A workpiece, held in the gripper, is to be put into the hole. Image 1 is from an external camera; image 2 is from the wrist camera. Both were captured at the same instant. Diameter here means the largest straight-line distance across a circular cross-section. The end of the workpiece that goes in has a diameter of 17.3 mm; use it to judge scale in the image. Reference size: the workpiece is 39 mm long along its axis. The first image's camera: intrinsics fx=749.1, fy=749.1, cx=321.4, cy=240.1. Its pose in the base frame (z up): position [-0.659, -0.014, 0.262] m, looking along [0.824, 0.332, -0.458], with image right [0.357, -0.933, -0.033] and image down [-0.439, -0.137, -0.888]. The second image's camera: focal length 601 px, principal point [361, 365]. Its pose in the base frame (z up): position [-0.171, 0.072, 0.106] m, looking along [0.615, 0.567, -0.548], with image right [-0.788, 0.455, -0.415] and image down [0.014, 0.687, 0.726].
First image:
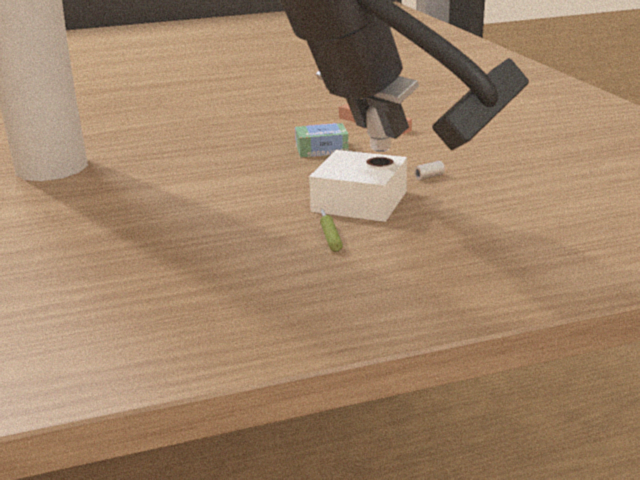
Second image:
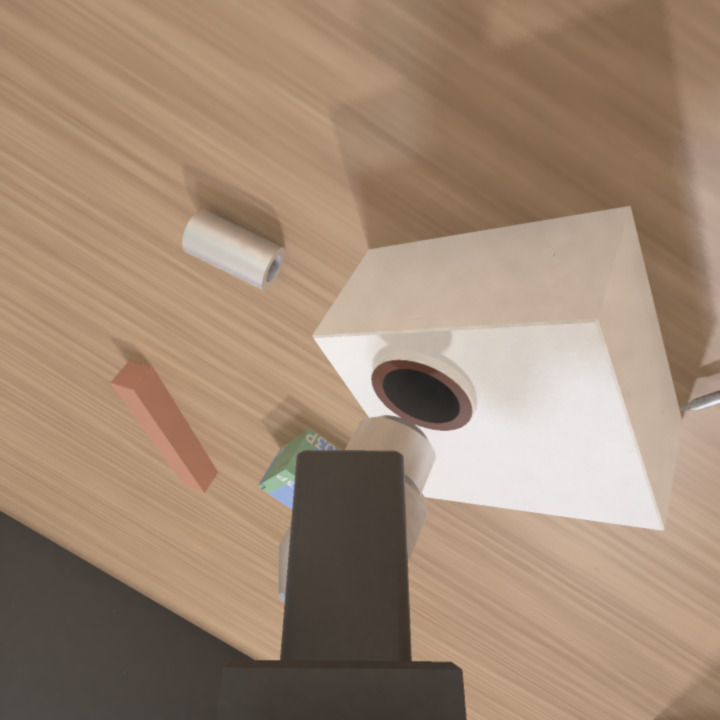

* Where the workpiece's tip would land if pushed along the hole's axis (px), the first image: [380, 161]
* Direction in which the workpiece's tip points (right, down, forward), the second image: [0.41, -0.74, 0.54]
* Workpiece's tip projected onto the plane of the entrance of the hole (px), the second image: [419, 393]
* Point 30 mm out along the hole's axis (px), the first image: [379, 127]
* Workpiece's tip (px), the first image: [380, 149]
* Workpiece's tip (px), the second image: [400, 433]
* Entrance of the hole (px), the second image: [420, 396]
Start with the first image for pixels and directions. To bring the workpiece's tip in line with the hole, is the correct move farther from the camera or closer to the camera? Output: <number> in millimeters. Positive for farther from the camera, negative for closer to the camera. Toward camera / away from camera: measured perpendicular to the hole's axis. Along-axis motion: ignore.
0.5
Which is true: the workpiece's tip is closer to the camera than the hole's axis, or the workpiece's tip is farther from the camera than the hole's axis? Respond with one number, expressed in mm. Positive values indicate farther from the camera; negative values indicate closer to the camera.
-0.5
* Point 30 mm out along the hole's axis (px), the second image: [363, 516]
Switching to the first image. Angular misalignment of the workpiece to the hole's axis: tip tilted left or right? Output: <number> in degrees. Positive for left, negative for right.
-1
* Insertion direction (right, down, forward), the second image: [0.41, -0.73, 0.55]
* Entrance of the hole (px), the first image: [379, 161]
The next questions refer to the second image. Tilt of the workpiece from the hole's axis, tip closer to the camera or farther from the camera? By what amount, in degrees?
1° closer
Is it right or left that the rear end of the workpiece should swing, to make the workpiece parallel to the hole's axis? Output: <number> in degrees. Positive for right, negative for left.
-1
